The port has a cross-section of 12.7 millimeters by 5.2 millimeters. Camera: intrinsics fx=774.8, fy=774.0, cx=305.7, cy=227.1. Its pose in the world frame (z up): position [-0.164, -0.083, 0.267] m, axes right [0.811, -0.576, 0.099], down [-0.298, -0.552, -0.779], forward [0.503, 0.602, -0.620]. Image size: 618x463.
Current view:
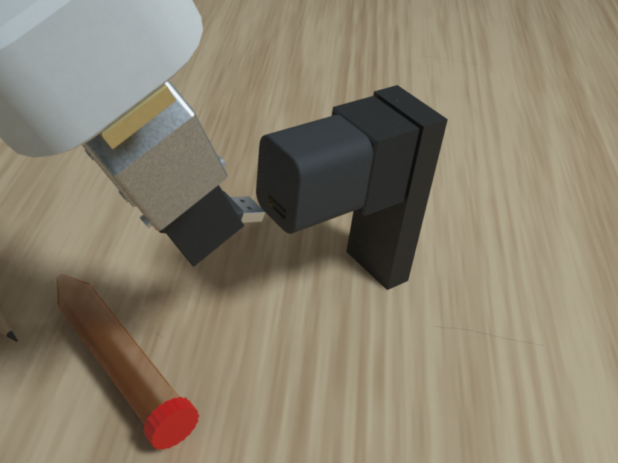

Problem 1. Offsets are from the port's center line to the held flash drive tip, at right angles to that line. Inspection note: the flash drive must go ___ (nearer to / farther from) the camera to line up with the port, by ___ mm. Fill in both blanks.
Farther from, 2.5 mm
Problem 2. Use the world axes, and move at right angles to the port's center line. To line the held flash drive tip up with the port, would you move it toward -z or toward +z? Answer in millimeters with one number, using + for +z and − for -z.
-3.2
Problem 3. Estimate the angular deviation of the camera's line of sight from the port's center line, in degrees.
61.3°
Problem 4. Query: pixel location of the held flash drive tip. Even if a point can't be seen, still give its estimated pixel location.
[255, 208]
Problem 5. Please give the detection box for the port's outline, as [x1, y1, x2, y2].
[268, 193, 286, 220]
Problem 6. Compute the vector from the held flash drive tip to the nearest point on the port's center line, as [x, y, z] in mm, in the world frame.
[0.0, 0.4, -3.2]
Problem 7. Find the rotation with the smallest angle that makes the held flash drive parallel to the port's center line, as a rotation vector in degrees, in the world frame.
[0, -16, 0]
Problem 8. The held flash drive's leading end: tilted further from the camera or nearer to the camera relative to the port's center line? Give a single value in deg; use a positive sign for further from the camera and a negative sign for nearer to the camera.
11.1
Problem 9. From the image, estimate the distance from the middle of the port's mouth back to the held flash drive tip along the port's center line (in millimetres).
10.6 mm
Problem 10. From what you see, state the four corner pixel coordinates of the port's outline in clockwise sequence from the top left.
[268, 193], [286, 210], [285, 220], [268, 203]
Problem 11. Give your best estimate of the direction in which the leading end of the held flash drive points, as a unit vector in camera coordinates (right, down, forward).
[0.75, -0.06, 0.65]
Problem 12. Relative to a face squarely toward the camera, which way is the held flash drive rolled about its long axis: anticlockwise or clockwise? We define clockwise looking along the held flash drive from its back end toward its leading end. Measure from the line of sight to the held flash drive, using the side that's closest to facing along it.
clockwise
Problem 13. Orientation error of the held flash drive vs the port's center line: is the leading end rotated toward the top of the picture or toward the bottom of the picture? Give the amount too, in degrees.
down, 12.3°
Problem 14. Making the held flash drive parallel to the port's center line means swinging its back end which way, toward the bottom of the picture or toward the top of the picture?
down
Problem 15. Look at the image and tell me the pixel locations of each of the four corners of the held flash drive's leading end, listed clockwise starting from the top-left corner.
[249, 195], [265, 212], [262, 221], [246, 205]
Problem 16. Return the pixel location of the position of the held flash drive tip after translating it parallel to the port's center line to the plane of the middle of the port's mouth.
[278, 201]
